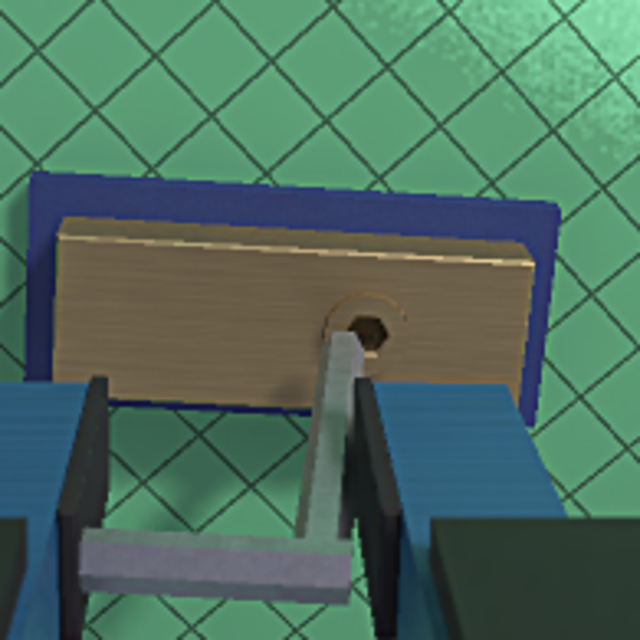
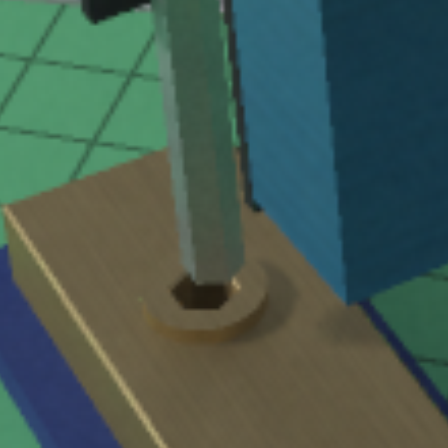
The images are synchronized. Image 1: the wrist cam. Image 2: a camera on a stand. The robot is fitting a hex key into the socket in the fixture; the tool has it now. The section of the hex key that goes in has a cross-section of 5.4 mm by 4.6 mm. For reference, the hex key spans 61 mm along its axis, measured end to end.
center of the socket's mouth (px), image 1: (366, 335)
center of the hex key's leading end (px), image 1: (342, 348)
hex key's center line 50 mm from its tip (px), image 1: (324, 526)
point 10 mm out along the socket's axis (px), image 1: (374, 365)
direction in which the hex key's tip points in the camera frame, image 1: [0.06, -0.21, 0.98]
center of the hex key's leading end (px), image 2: (214, 265)
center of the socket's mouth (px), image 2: (203, 287)
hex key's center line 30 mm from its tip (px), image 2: (185, 8)
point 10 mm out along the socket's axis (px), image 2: (193, 198)
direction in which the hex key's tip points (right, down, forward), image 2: [0.10, 0.73, 0.67]
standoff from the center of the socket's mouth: 5 mm
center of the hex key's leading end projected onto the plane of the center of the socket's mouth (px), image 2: (219, 311)
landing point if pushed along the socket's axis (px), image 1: (340, 333)

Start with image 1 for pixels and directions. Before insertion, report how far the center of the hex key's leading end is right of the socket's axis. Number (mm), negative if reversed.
-3

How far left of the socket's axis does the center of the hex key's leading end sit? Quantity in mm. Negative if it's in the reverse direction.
+3

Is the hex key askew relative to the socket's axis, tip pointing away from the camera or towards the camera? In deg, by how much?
away, 3.6 deg

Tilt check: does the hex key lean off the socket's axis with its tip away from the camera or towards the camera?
away

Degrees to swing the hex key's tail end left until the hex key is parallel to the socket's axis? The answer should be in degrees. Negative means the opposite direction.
-5.4

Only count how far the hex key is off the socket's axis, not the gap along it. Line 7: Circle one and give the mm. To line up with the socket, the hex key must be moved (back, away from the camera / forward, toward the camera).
Back, away from the camera, 1 mm

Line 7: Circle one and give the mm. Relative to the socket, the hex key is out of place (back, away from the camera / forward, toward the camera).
Forward, toward the camera, 1 mm

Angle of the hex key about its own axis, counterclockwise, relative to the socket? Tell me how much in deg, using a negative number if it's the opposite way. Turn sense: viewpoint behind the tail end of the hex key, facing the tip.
+2.9

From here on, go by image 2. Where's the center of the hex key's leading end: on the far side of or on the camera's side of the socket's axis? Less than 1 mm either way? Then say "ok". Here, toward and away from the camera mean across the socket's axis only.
camera's side

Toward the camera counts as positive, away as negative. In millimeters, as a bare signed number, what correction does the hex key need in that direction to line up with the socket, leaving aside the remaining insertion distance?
-3
